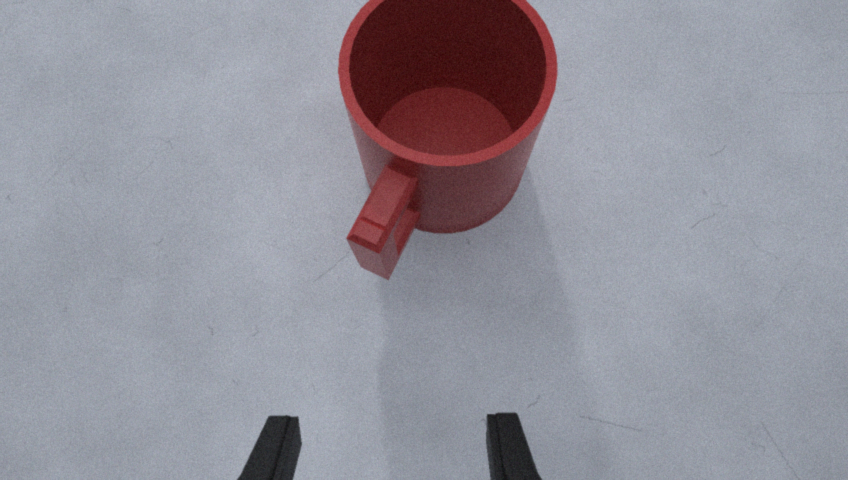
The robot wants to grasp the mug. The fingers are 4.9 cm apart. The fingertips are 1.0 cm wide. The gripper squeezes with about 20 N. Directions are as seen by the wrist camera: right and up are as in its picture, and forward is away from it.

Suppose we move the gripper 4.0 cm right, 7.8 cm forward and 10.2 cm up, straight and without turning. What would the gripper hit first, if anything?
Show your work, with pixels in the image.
Path of the gripper's tip: (393, 428) to (505, 104)
Height above the table: 8.0 cm to 3.1 cm
After 5.8 cm, a finger hits the mug at (373, 246).
Answer: The mug

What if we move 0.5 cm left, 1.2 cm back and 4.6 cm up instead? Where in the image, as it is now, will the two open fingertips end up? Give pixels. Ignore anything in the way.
(268, 258) and (468, 255)

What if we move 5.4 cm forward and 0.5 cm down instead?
(331, 397) and (470, 395)

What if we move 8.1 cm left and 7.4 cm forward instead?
(126, 370) and (253, 369)

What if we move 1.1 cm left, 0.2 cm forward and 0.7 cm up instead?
(260, 401) and (443, 398)

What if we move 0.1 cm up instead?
(300, 424) and (486, 422)

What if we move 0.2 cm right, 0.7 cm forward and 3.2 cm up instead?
(312, 304) and (490, 301)

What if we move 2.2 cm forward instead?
(315, 407) and (478, 405)
